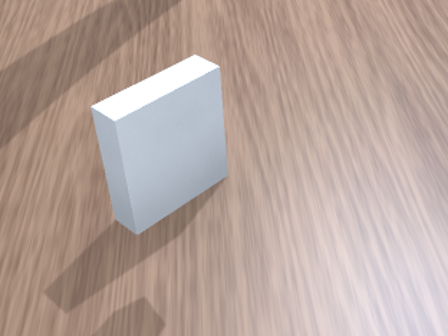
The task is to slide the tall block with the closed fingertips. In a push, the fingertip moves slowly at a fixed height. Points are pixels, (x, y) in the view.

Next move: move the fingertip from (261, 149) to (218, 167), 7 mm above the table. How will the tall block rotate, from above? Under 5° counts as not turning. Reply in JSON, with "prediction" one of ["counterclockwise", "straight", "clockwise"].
{"prediction": "straight"}
